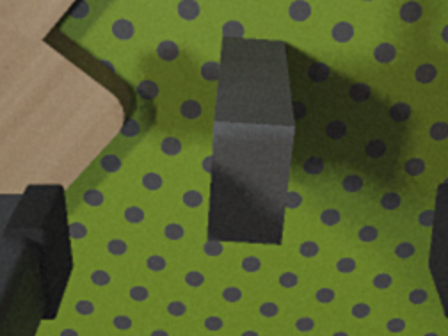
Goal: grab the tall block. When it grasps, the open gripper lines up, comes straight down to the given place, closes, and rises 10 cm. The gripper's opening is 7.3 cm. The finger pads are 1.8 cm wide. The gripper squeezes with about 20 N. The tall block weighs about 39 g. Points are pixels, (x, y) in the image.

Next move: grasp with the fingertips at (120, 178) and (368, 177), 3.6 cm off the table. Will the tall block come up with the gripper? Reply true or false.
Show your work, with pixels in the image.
Way in: clear.
The fingers overlap it by 2.5 cm from their tips.
Width at the pads: 2.0 cm
Once gripped, the pads press on it head-on.
Weight: about 39 g
Center of mass: (249, 131), 1.3 cm horizontally from the middle of where it's gripped
The pads can hold that.
Answer: true
